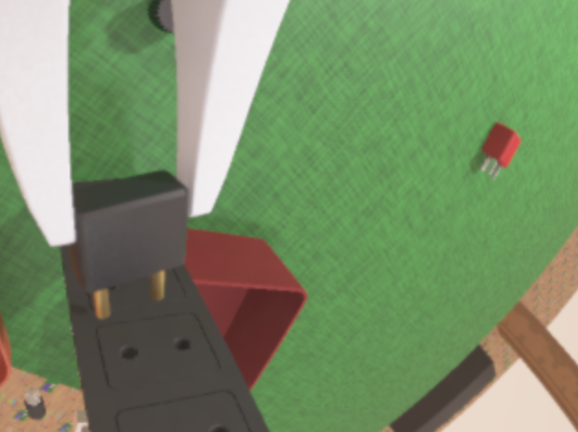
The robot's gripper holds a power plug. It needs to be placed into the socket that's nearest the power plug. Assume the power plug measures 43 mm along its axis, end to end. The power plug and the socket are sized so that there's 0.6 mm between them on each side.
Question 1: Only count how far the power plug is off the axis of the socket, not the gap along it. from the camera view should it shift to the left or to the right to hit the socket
to the right

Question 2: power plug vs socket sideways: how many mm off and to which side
8.9 mm, left

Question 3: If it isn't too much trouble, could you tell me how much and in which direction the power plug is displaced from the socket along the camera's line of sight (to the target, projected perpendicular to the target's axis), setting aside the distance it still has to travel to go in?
4.2 mm away from the camera

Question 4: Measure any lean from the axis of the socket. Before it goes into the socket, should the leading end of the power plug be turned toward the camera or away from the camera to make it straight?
toward

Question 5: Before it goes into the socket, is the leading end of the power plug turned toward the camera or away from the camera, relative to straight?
away

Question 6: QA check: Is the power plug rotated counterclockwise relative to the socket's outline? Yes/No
Yes

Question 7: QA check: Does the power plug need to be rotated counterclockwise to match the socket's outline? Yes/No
No

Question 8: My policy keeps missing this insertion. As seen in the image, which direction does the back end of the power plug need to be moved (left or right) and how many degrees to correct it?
Right, 2 degrees
